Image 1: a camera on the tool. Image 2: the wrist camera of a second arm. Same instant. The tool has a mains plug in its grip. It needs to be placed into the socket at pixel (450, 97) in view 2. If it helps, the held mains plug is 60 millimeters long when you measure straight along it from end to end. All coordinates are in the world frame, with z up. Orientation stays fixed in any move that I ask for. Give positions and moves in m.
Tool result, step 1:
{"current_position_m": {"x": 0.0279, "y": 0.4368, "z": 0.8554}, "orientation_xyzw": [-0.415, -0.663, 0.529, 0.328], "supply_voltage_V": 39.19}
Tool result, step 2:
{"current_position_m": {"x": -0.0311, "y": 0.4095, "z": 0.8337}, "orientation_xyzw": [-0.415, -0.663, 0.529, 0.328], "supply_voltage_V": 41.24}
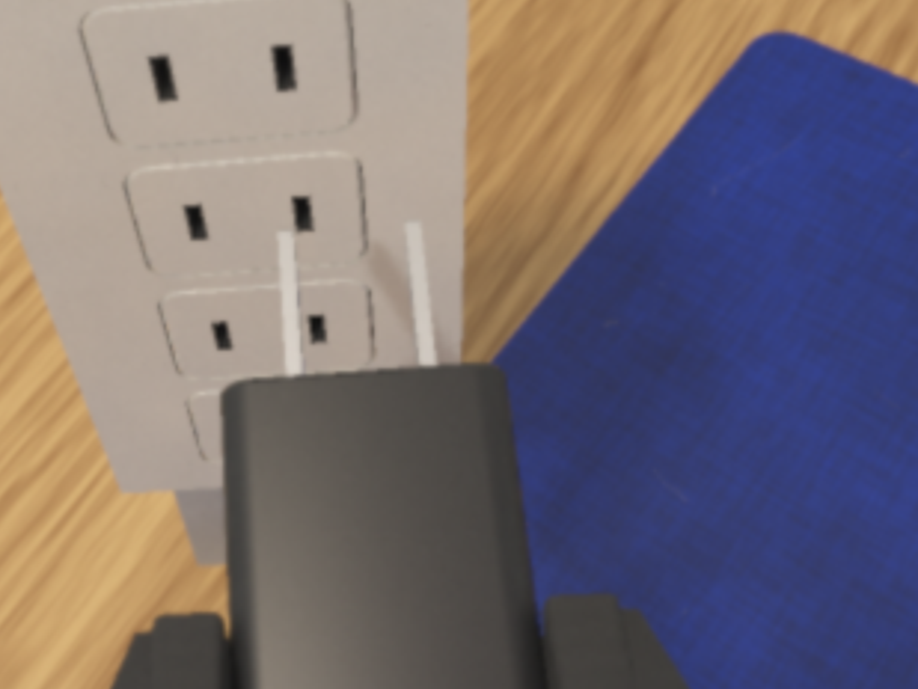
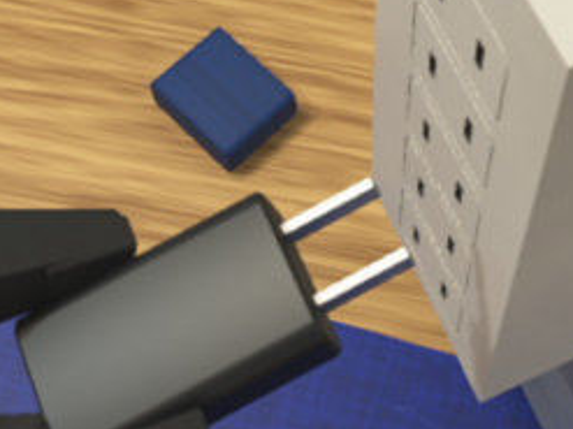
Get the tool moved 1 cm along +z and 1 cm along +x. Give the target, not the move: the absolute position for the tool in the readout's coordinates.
{"x": -0.0211, "y": 0.4095, "z": 0.8437}
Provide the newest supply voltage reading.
41.24 V
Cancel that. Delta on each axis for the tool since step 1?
{"x": -0.0590, "y": -0.0273, "z": -0.0217}
